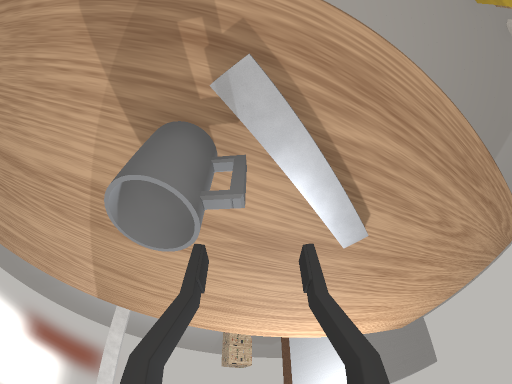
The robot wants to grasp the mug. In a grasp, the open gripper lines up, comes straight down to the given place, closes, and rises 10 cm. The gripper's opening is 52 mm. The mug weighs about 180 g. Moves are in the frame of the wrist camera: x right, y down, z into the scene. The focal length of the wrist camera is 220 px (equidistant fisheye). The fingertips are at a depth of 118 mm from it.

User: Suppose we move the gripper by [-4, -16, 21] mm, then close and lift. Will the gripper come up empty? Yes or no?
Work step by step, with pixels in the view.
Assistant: Open fingertips: [207, 219] and [288, 219]
Their height above the table: 80 mm
Way in: a finger hits the mug at [198, 217].
Answer: Yes

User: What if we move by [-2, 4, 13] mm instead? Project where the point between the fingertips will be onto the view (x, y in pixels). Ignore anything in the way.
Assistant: [250, 253]

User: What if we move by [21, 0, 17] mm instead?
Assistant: [288, 245]

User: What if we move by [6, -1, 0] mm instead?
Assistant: [265, 251]

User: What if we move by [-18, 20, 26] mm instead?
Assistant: [227, 270]

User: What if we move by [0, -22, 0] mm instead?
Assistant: [254, 214]

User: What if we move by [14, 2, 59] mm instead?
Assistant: [271, 235]

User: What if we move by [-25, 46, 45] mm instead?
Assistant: [222, 291]

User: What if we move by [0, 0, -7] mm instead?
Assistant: [253, 257]
